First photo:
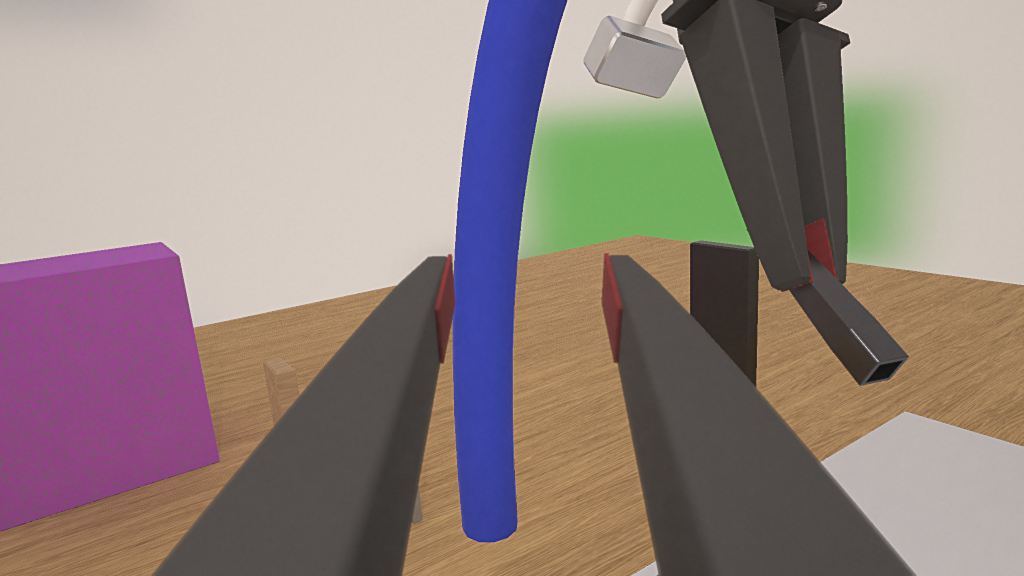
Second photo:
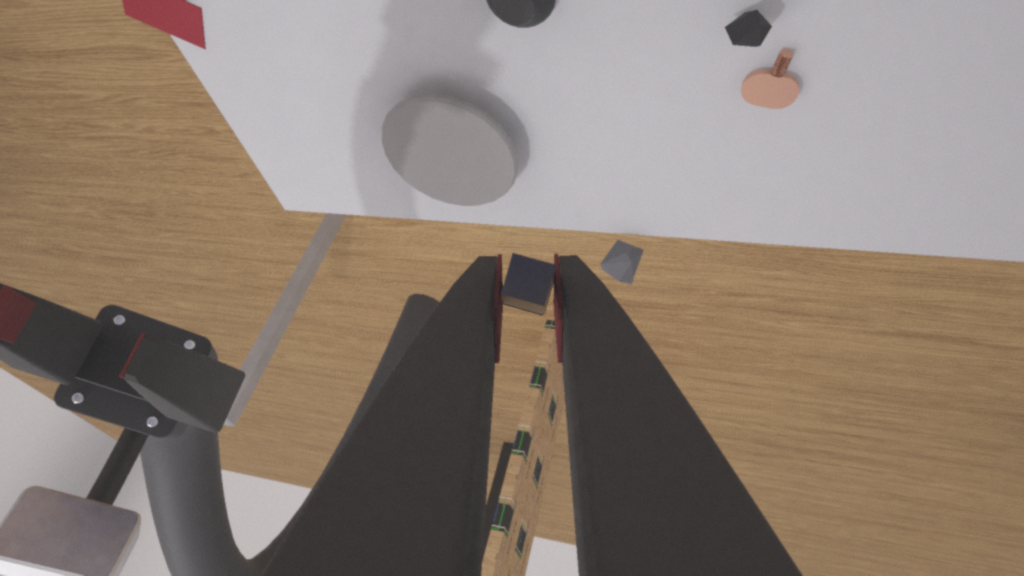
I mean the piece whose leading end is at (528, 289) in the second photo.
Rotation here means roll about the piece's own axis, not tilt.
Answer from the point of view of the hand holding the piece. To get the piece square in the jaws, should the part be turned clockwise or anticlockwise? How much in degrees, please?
16.0° anticlockwise
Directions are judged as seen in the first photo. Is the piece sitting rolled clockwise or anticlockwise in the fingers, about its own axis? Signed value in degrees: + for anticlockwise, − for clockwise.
16.0
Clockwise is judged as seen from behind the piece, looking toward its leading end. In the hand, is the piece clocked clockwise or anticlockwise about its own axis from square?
clockwise
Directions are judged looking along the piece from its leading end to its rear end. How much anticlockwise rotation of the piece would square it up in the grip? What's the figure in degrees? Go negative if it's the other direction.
-16.0
